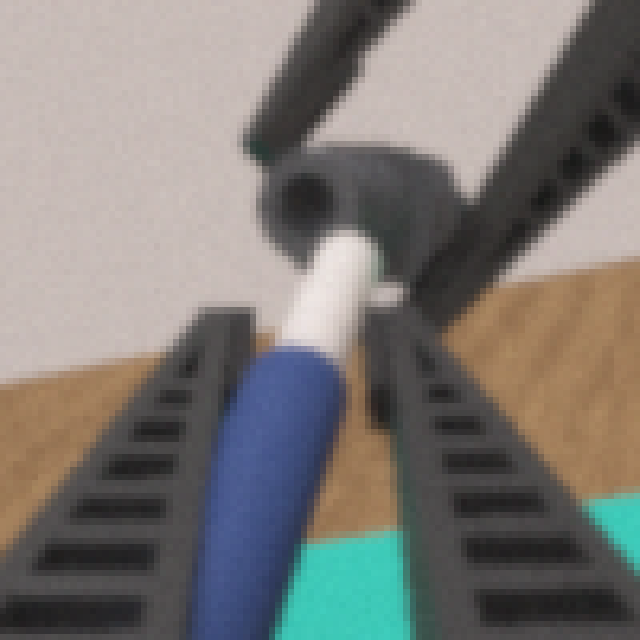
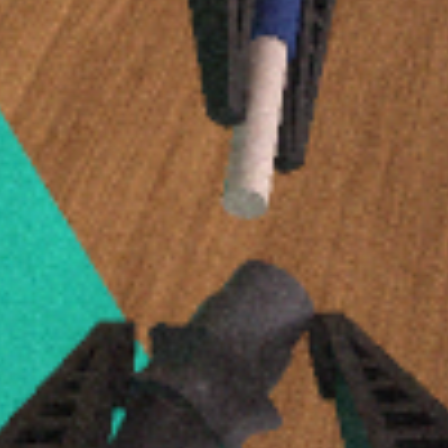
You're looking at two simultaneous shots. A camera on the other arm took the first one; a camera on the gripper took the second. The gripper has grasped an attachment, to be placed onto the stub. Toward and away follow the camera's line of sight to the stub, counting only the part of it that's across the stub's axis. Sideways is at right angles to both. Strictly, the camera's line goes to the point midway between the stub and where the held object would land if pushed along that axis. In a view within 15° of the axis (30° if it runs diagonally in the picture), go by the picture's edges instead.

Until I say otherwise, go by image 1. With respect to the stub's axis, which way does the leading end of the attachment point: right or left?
Left
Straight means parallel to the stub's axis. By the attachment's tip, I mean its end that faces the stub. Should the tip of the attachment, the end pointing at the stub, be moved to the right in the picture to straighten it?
Yes
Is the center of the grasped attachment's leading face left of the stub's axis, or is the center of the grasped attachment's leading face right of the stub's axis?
Left
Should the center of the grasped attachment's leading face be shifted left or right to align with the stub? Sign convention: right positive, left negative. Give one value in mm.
9
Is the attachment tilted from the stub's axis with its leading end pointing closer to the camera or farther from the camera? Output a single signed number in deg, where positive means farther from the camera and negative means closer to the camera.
-12.5
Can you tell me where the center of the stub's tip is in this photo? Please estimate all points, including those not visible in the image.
(347, 264)
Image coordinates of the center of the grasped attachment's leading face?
(306, 204)
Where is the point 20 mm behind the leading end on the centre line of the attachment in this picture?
(360, 213)
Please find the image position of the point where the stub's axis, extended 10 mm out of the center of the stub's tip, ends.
(357, 239)
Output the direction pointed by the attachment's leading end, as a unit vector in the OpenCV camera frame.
[-0.40, -0.19, -0.90]
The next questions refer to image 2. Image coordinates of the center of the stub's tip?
(244, 203)
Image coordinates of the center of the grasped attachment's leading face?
(276, 292)
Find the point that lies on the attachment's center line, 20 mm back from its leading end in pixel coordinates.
(212, 379)
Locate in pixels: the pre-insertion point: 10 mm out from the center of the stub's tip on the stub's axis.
(238, 248)
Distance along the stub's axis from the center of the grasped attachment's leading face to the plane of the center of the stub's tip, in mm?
15 mm
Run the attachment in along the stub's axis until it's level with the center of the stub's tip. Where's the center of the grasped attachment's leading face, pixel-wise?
(283, 222)
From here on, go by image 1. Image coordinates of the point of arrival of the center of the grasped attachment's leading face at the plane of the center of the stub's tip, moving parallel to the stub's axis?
(288, 238)
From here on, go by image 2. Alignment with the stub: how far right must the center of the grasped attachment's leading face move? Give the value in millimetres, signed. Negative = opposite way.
-8
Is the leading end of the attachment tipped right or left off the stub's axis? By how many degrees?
25.6° right
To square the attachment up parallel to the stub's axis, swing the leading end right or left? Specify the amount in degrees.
25.6° left
